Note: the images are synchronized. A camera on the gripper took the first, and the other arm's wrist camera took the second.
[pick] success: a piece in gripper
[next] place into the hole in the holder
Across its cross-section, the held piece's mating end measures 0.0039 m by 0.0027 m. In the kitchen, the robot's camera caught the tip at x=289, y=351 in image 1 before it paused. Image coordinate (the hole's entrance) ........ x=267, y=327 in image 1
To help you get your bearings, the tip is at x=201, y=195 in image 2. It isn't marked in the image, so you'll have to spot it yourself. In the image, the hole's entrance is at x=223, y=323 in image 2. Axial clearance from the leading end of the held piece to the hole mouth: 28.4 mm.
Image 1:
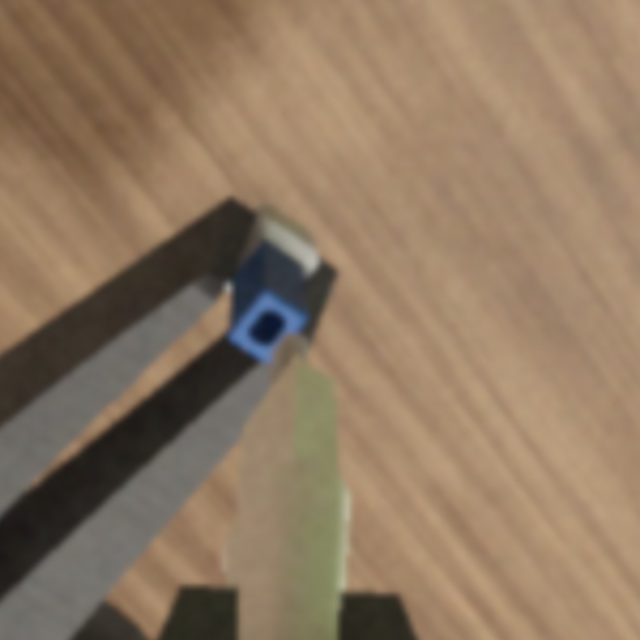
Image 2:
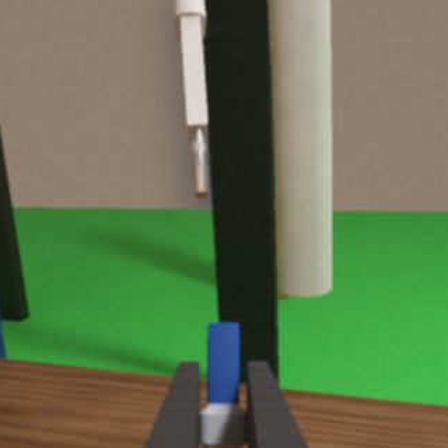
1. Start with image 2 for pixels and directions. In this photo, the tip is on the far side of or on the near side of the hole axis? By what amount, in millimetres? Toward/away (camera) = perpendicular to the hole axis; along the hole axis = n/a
Far side, 9.7 mm
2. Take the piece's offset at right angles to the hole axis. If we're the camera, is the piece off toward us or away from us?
away from us
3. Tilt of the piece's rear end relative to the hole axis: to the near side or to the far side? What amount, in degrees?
Far side, 4°
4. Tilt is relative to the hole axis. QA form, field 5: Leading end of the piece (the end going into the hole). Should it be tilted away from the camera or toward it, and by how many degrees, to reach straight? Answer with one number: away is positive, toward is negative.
4°
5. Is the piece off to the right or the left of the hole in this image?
The left
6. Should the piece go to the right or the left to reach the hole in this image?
The right
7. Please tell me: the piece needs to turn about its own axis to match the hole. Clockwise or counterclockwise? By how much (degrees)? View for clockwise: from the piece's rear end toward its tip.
Unclear from this view: probably between 15° clockwise and 15° counterclockwise. A closer look or another angle would help.
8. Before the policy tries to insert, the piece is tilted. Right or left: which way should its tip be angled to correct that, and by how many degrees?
Left, 4 degrees
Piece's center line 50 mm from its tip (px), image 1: x=285, y=584
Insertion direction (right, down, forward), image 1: [0.00, -0.48, 0.88]
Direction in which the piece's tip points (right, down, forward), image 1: [0.01, -0.39, 0.92]
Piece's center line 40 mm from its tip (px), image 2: x=190, y=25
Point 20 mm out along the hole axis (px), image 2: x=222, y=222
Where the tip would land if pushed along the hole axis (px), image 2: x=201, y=328
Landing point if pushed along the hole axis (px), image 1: x=287, y=239
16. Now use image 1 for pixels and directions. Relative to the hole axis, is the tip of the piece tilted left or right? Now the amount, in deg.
Right, 1°
